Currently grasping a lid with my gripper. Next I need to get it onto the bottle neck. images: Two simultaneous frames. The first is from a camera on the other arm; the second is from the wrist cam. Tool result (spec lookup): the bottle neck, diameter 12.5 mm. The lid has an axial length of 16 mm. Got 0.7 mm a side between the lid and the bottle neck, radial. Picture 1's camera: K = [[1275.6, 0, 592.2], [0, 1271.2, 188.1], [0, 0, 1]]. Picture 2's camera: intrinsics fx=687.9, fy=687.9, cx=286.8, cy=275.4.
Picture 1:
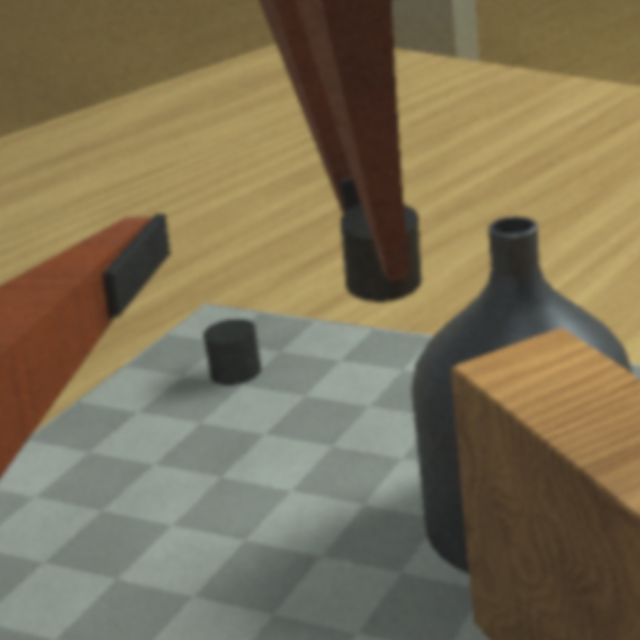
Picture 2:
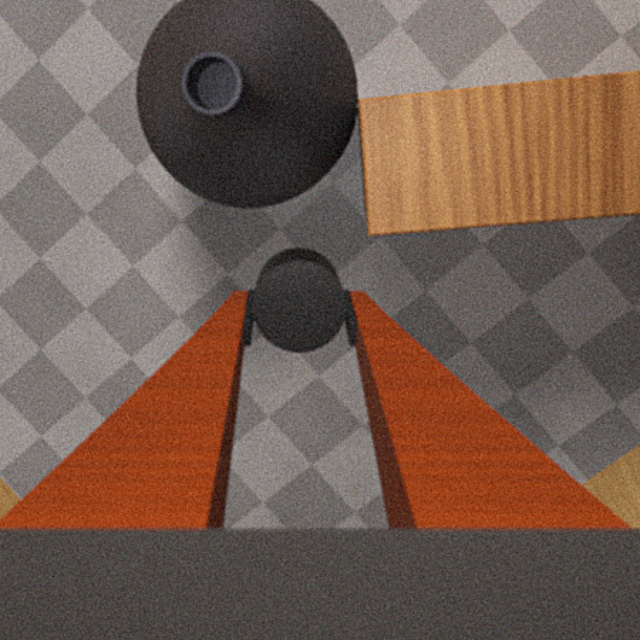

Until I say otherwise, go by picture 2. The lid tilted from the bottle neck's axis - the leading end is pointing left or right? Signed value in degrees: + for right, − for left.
-6
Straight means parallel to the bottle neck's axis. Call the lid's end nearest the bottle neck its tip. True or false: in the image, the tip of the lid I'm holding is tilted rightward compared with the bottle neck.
False
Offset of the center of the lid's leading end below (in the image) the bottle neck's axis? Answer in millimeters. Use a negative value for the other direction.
41
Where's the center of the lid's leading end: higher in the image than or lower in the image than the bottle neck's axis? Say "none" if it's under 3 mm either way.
Lower
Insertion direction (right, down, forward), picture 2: [0.10, -0.19, 0.98]
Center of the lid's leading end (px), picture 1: (383,283)
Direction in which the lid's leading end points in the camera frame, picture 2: [0.00, -0.19, 0.98]
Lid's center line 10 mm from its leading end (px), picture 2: (298,299)
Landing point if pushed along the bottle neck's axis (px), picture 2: (299,286)
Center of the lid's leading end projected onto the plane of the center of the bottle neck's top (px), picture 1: (384,293)
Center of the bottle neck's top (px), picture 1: (512,225)
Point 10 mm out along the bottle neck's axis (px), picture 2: (200,78)
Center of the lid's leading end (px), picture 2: (298,288)
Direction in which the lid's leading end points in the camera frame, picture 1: [-0.02, 0.89, 0.45]
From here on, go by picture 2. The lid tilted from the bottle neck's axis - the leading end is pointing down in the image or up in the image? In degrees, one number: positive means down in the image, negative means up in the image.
0
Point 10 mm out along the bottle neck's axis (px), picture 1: (510,188)
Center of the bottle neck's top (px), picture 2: (211,83)
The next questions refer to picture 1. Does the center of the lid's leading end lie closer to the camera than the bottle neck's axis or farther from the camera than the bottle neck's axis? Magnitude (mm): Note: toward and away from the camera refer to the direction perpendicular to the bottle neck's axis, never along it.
32 mm closer
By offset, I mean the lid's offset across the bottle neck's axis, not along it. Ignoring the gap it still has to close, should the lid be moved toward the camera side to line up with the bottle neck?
No
